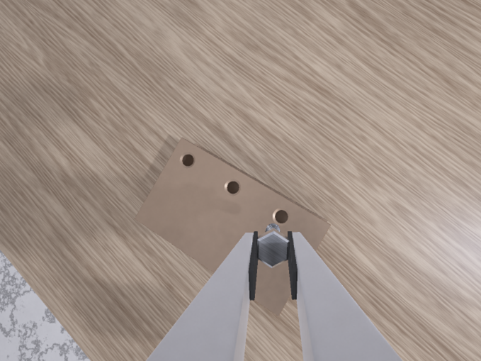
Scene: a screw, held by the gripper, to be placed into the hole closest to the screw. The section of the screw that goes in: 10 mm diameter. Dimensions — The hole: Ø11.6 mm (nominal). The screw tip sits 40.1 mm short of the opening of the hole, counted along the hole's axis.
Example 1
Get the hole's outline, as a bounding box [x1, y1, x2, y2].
[274, 210, 288, 223]

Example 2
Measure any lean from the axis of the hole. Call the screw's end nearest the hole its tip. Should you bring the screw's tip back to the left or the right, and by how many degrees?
The right, 8°

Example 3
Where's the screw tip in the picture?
x=272, y=230

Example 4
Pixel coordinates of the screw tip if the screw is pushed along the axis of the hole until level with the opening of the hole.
x=279, y=222

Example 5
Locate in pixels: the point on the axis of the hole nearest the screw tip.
x=275, y=222

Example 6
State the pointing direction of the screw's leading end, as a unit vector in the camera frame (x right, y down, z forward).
[-0.01, 0.06, 1.00]

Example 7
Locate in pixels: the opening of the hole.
x=281, y=216

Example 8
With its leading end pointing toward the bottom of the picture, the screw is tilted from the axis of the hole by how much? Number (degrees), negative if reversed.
-2

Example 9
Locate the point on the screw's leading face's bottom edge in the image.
x=272, y=237

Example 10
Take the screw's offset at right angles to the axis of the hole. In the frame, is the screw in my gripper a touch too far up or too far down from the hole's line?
down

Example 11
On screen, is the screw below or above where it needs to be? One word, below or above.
below

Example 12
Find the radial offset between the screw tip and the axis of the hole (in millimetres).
5 mm
